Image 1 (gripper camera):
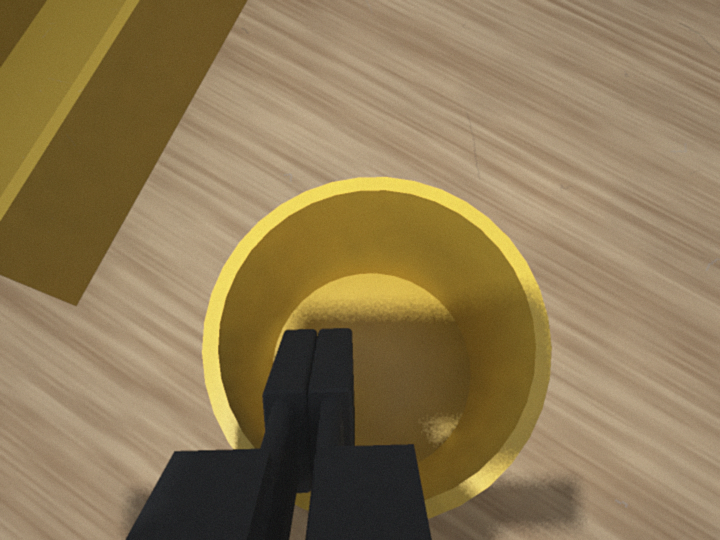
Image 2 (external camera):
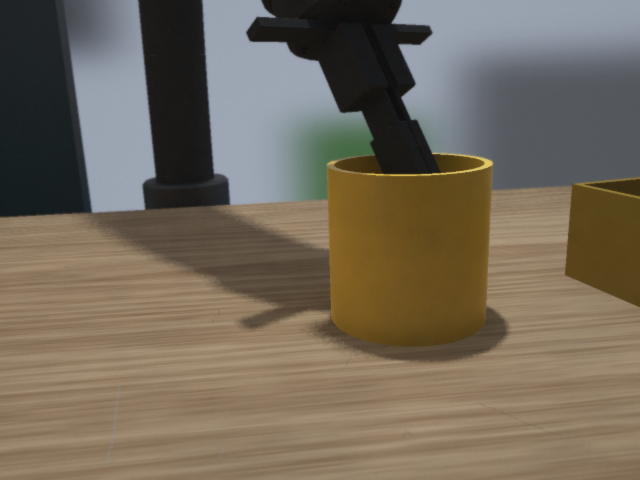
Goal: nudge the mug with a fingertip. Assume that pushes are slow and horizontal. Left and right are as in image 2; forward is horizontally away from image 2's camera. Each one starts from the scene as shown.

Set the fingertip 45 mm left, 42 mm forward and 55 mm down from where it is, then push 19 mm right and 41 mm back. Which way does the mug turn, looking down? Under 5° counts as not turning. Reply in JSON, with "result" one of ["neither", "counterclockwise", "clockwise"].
{"result": "counterclockwise"}

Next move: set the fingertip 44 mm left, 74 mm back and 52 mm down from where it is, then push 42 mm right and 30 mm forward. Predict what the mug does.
It slides, and turns counterclockwise by about 5° (seen from above).

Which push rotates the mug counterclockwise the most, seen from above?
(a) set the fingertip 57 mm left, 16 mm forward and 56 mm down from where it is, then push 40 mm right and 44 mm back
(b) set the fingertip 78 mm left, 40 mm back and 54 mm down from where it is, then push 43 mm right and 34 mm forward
(a)

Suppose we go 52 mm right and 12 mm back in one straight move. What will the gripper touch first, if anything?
The mug
